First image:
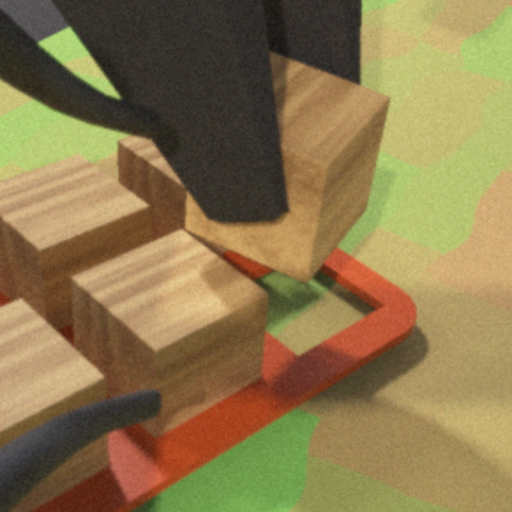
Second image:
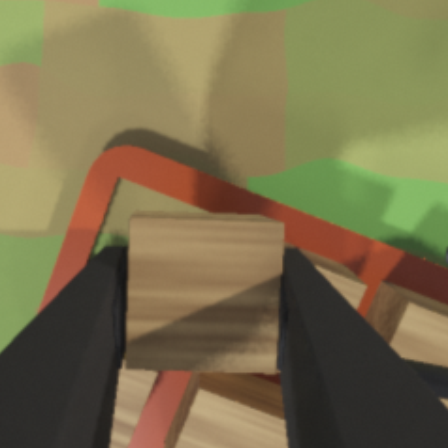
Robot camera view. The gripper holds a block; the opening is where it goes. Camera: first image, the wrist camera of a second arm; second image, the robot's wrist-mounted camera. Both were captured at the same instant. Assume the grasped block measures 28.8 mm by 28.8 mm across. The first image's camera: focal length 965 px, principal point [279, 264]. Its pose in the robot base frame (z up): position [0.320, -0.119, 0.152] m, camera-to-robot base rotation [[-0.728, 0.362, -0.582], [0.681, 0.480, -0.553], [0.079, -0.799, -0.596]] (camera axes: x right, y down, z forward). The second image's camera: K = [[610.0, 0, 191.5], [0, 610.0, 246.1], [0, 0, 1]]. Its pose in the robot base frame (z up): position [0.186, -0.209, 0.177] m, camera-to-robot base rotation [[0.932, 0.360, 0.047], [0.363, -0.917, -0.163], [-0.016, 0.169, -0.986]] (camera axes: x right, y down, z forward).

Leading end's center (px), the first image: [278, 220]
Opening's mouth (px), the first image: [300, 298]
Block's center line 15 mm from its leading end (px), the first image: [286, 163]
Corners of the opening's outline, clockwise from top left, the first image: [214, 290], [301, 248], [385, 305], [298, 355]
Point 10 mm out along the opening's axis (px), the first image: [303, 265]
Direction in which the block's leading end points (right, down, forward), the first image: [-0.11, 0.74, 0.66]
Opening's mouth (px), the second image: [148, 244]
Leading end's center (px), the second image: [195, 273]
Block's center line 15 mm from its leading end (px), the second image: [199, 284]
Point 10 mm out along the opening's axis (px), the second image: [145, 250]
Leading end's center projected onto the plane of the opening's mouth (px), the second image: [196, 251]
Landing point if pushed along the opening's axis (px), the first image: [268, 326]
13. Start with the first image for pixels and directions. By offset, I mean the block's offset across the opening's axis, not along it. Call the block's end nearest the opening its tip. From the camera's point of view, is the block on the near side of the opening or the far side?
The near side.
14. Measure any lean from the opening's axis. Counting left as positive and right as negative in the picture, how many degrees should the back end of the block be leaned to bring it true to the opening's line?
2°
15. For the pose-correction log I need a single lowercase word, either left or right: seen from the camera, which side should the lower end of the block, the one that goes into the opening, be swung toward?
right
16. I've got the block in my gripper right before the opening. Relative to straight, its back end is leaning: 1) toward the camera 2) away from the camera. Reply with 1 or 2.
1
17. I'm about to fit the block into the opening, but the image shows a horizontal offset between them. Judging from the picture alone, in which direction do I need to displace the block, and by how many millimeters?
Right, 7 mm.
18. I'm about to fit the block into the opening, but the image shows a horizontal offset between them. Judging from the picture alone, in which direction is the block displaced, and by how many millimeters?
Left, 7 mm.
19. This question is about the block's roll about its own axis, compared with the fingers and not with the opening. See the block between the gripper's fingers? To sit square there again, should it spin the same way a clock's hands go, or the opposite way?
It should spin the opposite way to a clock's hands, by 2°.
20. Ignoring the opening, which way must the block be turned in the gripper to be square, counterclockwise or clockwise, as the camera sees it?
It must be turned counterclockwise in the gripper.
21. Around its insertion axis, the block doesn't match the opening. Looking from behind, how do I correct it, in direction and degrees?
Clockwise by 19°
